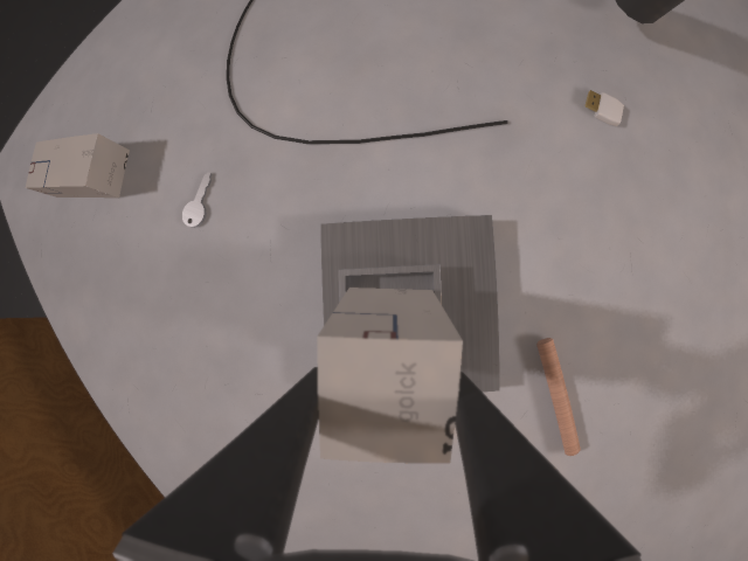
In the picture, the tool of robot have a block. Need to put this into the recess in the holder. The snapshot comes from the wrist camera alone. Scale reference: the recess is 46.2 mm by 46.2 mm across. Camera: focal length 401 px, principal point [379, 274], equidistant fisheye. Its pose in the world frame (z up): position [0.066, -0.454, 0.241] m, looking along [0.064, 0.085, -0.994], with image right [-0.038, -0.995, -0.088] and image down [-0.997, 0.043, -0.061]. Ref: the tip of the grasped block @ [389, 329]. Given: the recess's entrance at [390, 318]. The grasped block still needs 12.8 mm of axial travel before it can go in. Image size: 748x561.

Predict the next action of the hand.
Tilt the block's tail end 3 deg left and 11 deg up in the image, pivoting on its leading end. Turn it 5 deg counterclockwise, as seen from its tail end. Shift the block 4.7 mm up in the image. Then guide it straight in.
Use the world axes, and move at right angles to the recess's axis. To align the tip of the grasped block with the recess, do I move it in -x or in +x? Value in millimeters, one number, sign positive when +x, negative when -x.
4.7
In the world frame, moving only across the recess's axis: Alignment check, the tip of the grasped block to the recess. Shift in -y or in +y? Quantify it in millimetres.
0.0 mm
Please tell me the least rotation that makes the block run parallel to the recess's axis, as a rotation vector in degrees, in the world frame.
[-3, 11, 0]
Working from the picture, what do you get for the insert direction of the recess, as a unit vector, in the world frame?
[0.00, 0.00, -1.00]
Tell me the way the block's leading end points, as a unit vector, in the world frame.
[0.19, 0.05, -0.98]
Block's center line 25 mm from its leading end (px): [389, 344]
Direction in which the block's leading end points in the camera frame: [0.03, -0.13, 0.99]
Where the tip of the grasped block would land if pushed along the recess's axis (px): [391, 327]
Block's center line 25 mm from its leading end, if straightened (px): [385, 333]
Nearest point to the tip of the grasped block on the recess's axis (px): [389, 319]
